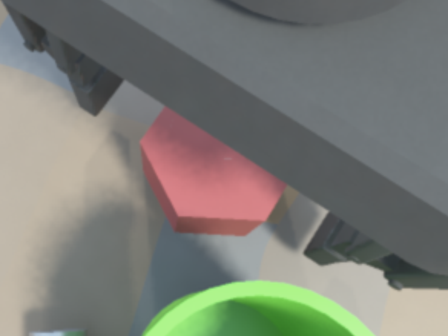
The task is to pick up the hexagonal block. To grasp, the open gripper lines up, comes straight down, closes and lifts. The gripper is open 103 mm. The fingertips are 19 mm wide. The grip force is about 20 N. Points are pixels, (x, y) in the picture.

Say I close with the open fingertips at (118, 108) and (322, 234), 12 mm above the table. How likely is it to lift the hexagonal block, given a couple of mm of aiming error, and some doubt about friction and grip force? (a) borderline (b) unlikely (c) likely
c
